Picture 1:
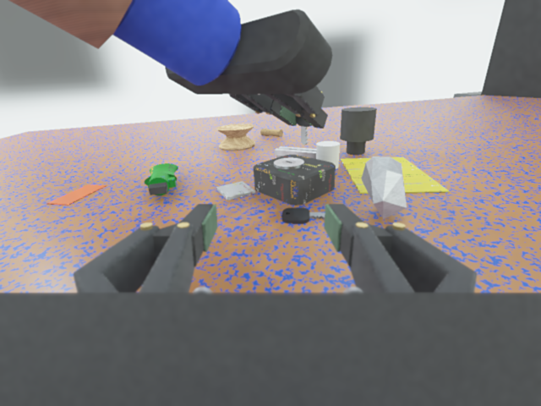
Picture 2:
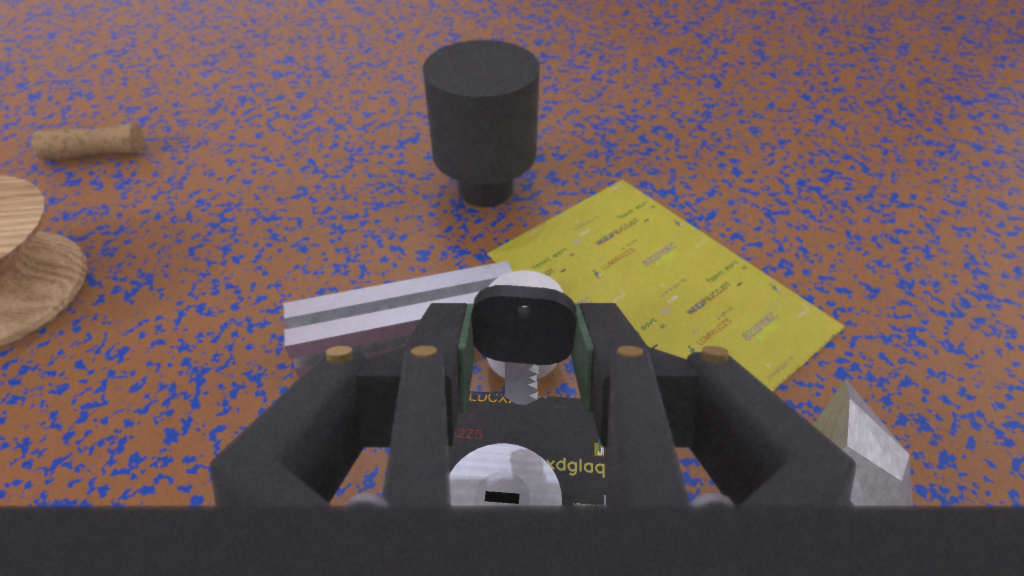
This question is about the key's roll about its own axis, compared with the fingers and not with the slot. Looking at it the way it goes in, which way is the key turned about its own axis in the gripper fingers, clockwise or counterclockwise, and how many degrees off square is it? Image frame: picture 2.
6° clockwise
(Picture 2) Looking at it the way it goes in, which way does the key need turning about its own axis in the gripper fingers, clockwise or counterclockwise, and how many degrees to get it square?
6° counterclockwise
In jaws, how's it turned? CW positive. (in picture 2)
+6°
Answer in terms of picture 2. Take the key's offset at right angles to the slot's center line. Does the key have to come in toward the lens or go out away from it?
in
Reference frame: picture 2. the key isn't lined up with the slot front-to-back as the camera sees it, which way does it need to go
forward, toward the camera
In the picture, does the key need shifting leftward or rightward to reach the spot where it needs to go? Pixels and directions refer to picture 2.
It needs shifting leftward.
